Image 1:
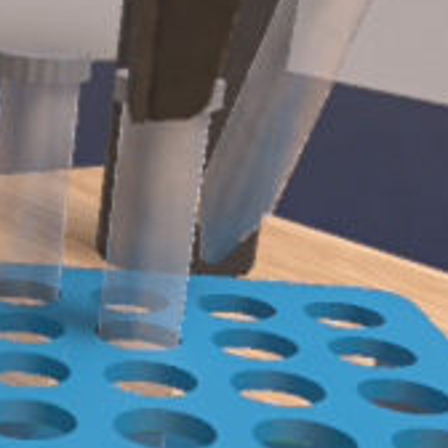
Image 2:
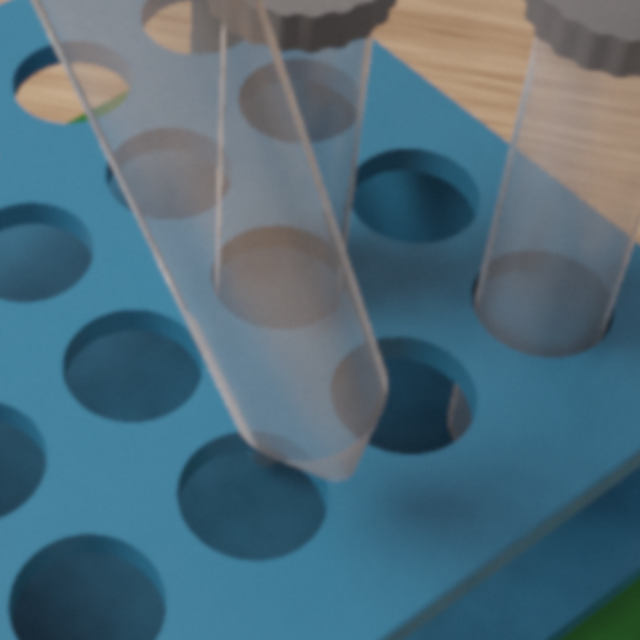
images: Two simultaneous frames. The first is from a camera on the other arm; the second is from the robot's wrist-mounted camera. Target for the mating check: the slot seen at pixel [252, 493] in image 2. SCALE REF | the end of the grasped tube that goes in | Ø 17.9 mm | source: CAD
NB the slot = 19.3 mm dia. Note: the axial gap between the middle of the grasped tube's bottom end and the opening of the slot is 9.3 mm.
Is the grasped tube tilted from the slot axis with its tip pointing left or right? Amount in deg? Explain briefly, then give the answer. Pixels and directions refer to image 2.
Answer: Tip at (337, 465)
50 mm back along its center line: (231, 202)
If it were straight, that would be at (378, 178)
The difference has a component of 144.0 px left
At about 10.44 px/mm, that's 144.0 / 10.44 = 13.8 mm
Its rear end leans asin(13.8 / 50) = 16° that way, so its tip points right
Answer: Right, 16°
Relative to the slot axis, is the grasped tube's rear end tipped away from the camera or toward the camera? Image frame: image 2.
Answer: Toward
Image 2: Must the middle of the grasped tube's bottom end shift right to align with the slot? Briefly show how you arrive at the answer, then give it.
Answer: Tip at (337, 465), slot at (252, 493)
Gap along the axis ≈ 9.3 mm
Pushed straight in, it lands at (332, 506)
Its miss has a component of 80.5 px right
Scale that way ≈ 7.99 px/mm
Offset = 80.5 / 7.99 = 10.1 mm
Answer: No
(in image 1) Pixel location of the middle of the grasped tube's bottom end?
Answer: (208, 258)
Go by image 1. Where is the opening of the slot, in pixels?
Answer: (235, 306)
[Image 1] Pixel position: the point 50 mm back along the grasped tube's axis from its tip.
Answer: (295, 66)
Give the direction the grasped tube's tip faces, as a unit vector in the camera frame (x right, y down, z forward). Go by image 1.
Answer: [-0.29, 0.82, 0.50]
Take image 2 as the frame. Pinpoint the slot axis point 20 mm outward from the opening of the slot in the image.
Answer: (258, 401)
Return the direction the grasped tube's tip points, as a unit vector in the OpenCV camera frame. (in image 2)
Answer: [0.33, 0.60, 0.73]
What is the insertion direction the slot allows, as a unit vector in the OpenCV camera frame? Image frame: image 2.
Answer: [0.05, 0.64, 0.77]
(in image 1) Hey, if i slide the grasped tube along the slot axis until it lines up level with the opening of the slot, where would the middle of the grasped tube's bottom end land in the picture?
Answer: (203, 295)
